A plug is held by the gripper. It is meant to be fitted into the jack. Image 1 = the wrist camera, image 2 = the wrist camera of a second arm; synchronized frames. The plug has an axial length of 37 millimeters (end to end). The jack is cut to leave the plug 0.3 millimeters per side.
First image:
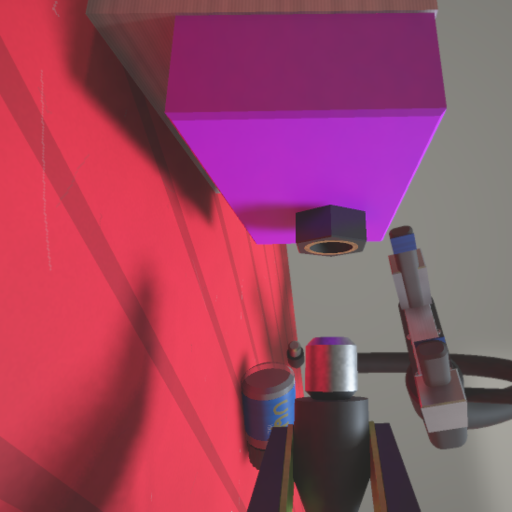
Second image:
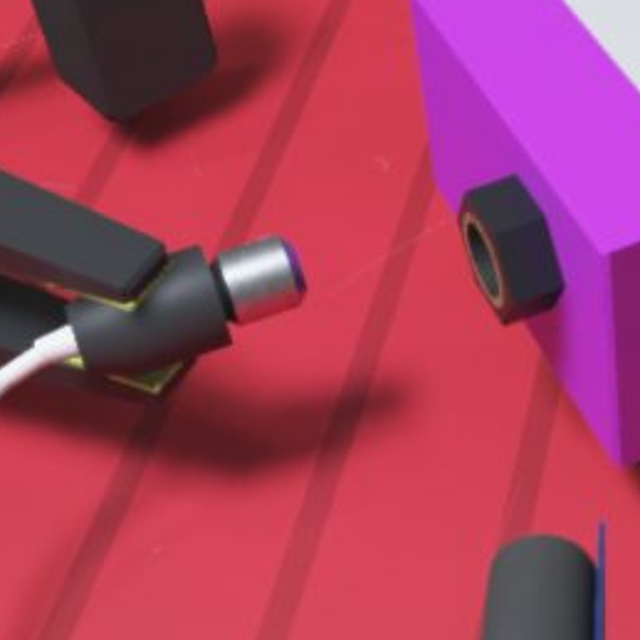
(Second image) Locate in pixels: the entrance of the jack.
[483, 260]
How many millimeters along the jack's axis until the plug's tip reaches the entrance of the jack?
27.2 mm
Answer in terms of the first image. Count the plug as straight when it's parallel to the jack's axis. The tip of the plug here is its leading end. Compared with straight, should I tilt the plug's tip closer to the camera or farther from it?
Closer to the camera.
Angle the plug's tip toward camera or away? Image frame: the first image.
toward
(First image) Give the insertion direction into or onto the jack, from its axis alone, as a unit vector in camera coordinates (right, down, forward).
[-0.03, -0.96, 0.27]
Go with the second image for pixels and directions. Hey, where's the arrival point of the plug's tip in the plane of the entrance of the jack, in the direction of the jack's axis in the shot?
[451, 213]
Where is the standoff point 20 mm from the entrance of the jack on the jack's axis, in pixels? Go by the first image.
[333, 313]
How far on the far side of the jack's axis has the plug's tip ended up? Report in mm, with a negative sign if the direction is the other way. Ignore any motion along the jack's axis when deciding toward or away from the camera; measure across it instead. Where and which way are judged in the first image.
-14.1
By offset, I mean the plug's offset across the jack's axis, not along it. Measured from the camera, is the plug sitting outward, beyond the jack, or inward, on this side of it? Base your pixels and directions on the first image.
Inward
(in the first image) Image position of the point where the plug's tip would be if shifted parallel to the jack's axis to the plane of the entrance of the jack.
[328, 234]
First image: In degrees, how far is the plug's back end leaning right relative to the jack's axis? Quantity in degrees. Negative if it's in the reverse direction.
-1
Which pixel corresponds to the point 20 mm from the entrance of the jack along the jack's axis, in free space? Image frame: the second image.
[368, 301]
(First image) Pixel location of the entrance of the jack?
[331, 247]
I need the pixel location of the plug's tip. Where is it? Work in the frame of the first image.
[331, 338]
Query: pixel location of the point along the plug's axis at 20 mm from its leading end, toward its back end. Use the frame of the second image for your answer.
[179, 306]
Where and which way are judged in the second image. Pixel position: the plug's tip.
[298, 266]
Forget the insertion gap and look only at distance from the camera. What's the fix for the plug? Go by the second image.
Move it toward the camera.
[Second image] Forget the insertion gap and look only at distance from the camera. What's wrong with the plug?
Too far from the camera.
